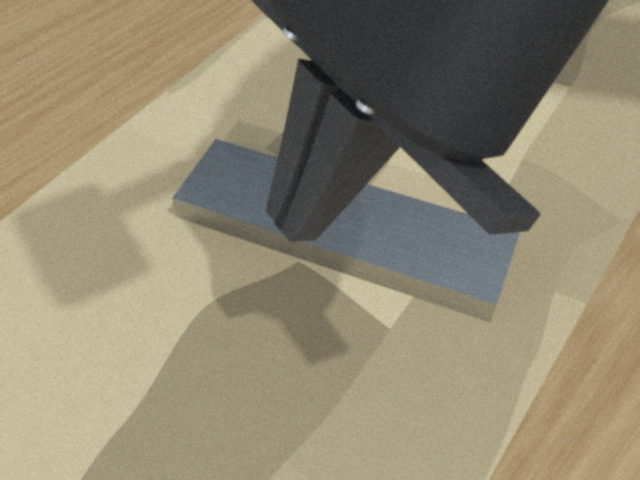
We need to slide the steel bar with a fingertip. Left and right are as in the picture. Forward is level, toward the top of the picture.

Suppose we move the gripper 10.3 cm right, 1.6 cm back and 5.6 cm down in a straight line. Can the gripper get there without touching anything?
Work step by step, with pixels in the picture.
Path of the gripper's tip: (290, 226) to (592, 362)
Height above the table: 7.3 cm to 1.7 cm
Nothing is in the way.
Answer: Yes
